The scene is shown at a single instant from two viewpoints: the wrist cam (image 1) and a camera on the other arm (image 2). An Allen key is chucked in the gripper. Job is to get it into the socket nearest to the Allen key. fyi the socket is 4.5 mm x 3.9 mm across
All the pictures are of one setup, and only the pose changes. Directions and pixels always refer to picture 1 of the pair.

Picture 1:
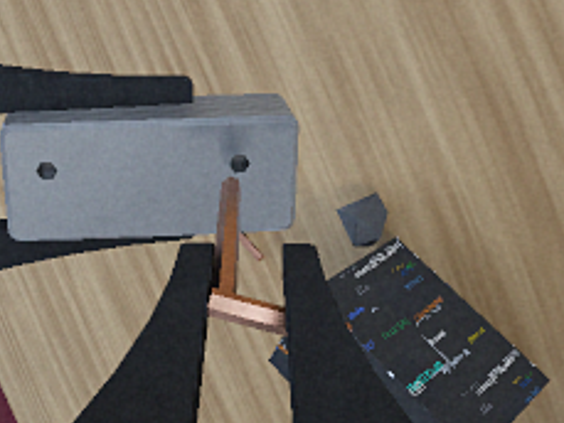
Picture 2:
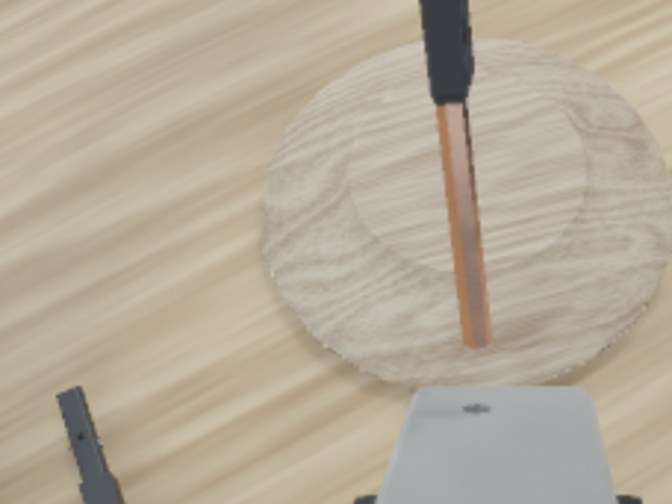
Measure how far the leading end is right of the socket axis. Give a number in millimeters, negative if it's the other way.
-3
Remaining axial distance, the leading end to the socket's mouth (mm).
10 mm

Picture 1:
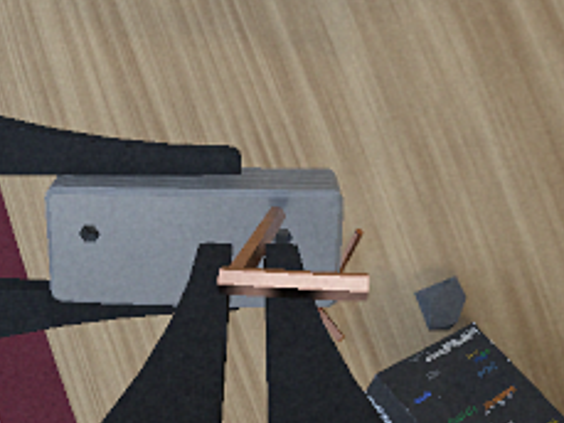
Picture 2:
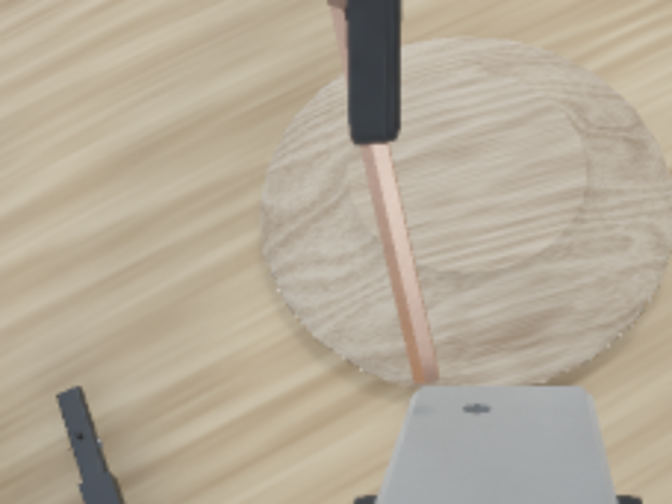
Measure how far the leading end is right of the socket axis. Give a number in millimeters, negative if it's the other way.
-1
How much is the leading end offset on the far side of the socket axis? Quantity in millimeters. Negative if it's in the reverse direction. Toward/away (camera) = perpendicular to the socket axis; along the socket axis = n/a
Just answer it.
-7
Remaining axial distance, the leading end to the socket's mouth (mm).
5 mm

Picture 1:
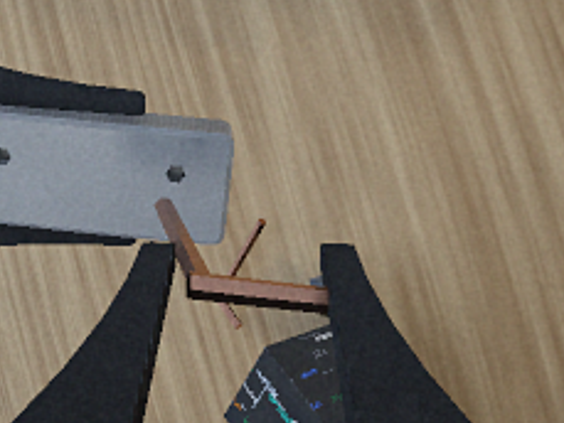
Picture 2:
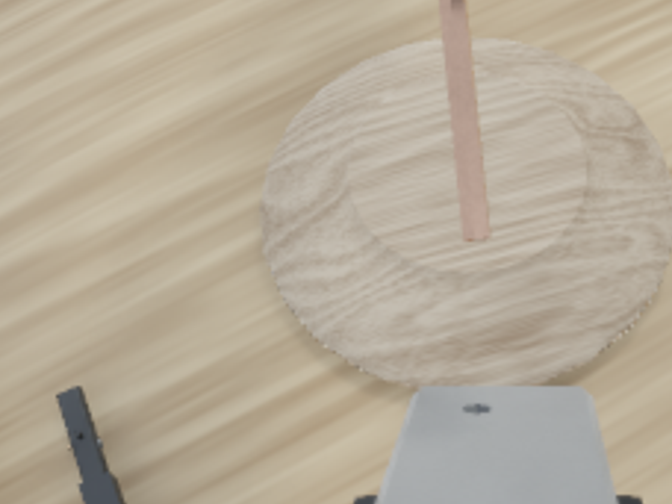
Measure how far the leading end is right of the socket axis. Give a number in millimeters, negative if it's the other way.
-2
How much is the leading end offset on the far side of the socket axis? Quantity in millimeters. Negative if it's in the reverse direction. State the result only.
0
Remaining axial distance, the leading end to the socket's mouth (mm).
23 mm

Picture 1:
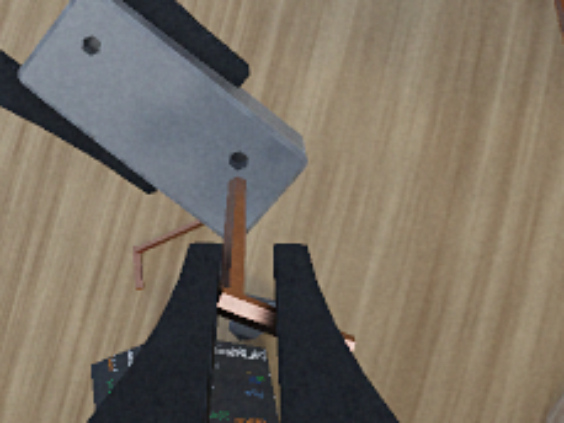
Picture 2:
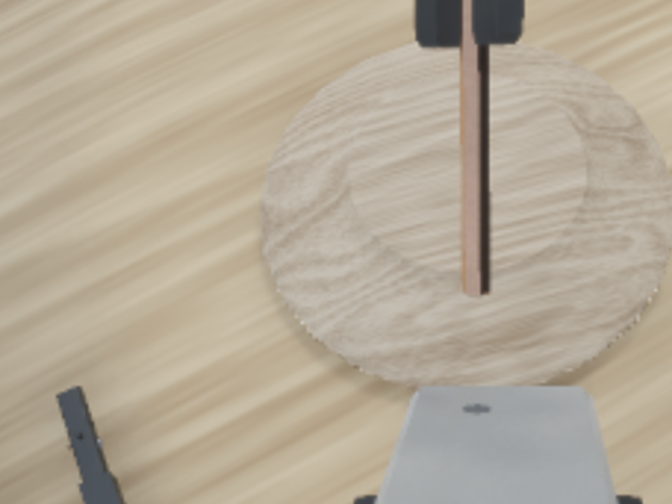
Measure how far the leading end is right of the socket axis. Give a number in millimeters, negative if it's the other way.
0
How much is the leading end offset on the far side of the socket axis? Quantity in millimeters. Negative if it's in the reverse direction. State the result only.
0
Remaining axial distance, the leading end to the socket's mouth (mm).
16 mm

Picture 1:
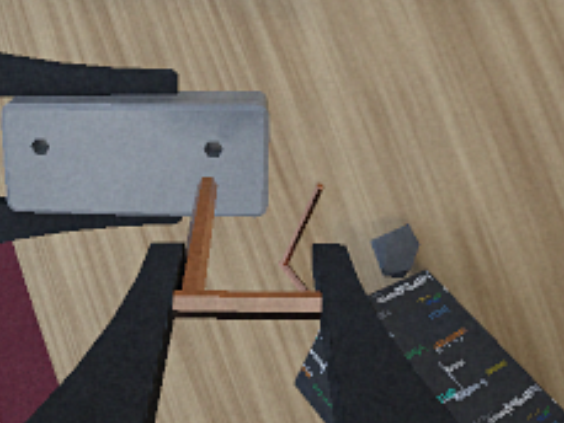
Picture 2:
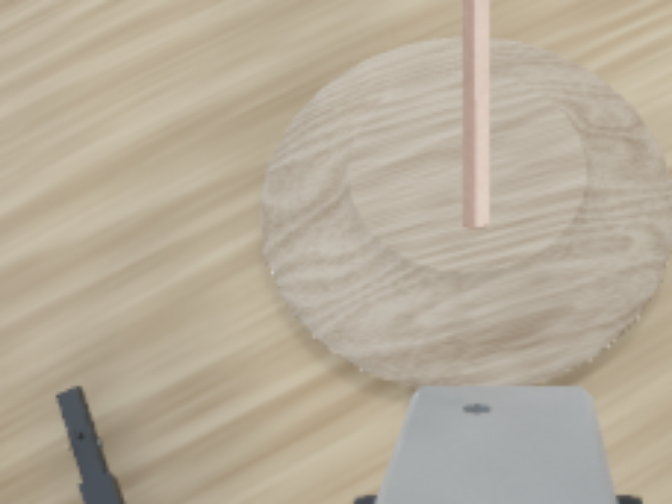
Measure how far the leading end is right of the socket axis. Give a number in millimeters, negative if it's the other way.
0
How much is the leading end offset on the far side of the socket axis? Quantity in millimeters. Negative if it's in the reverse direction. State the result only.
0
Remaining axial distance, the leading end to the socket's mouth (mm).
25 mm

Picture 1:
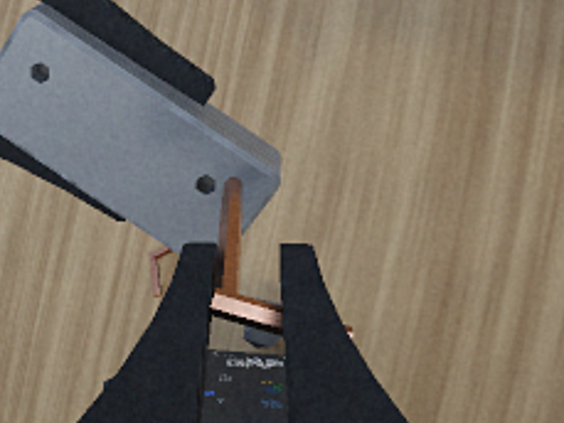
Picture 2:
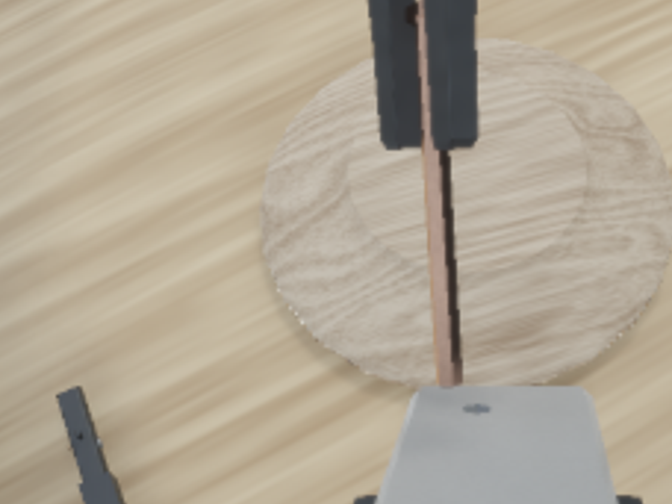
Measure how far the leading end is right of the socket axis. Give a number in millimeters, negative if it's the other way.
5
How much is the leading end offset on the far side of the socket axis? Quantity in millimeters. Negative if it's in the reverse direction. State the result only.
-2
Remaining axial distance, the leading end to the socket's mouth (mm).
2 mm
